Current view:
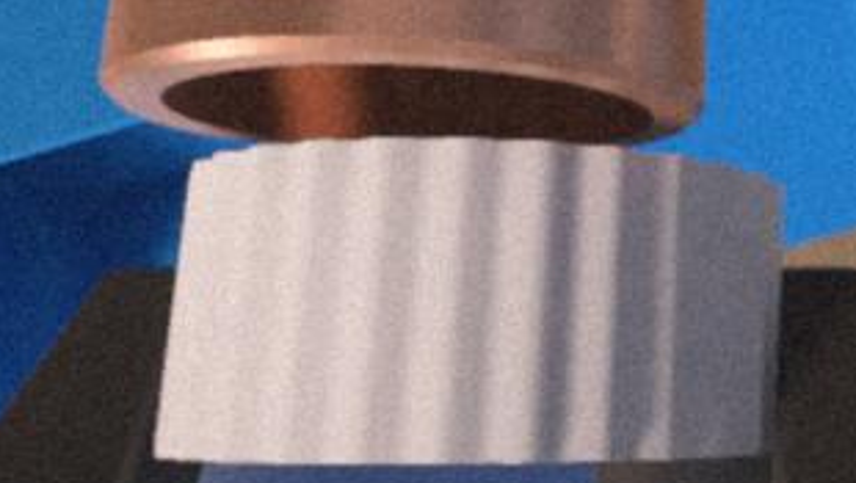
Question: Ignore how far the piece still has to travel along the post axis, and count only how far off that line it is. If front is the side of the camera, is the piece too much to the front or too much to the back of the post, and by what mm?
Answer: Too much to the back, 15.1 mm.
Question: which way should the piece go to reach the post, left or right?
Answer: left
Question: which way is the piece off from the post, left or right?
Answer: right
